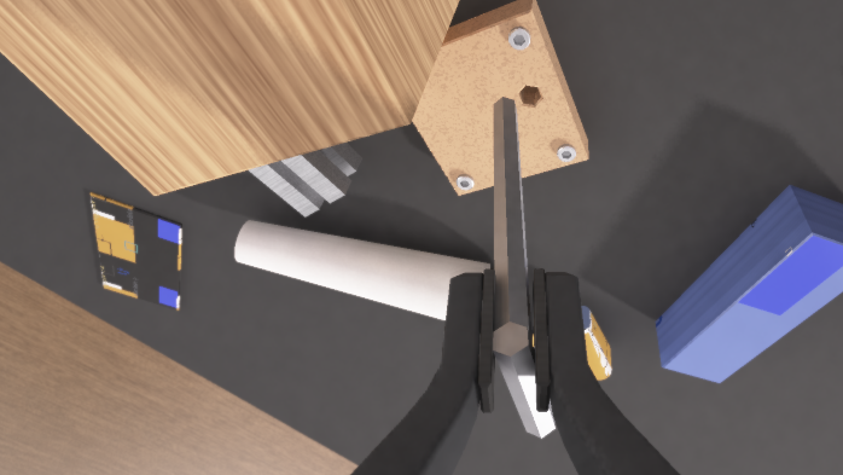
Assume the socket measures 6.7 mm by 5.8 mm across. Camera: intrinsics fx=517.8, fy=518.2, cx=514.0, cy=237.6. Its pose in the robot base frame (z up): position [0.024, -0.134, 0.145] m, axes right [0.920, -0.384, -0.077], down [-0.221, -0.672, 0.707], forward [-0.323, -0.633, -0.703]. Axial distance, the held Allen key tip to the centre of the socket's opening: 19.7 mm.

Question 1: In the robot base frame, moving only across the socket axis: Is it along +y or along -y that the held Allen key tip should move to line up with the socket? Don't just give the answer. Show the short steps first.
Move right ≈ 6.1 mm, along [0.87, -0.49, 0.00]
Move farther from the camera ≈ 7.5 mm, along [-0.49, -0.87, 0.00]
y: 6.1 × -0.49 + 7.5 × -0.87 = -9.5 mm
=> -y
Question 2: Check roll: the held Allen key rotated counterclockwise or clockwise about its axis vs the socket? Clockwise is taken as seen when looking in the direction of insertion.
clockwise
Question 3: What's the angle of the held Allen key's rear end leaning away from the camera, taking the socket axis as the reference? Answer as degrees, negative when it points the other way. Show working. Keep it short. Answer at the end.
Tip at [505, 106]
50 mm back along its center line: [510, 251]
If it were straight, that would be at [480, 252]
The difference has a component of 3.5 px closer to the camera
At about 3.76 px/mm, that's 3.5 / 3.76 = 0.9 mm
Its rear end leans asin(0.9 / 50) = 1° that way, so its tip points farther from the camera
=> -1
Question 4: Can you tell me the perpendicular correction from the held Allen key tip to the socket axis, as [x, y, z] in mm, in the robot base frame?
[1.7, -9.5, 0.0]
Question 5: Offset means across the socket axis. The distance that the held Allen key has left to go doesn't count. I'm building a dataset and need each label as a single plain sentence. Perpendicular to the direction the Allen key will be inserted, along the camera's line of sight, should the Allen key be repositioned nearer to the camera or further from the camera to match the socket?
It should be repositioned further from the camera.
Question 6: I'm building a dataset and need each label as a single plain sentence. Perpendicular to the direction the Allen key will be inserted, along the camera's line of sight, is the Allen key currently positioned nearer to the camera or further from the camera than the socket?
It is positioned nearer to the camera.
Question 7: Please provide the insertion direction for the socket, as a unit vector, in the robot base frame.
[0.00, 0.00, -1.00]
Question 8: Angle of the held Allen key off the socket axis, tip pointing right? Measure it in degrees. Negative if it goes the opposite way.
-6
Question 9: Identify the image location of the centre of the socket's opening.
[529, 96]
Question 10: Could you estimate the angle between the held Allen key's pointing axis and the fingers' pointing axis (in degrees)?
2 deg
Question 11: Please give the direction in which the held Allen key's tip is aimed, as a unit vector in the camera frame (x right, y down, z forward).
[-0.03, -0.70, 0.71]
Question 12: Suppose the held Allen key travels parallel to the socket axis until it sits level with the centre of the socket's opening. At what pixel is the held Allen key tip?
[511, 69]
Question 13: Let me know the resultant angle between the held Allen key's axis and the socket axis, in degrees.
6 deg
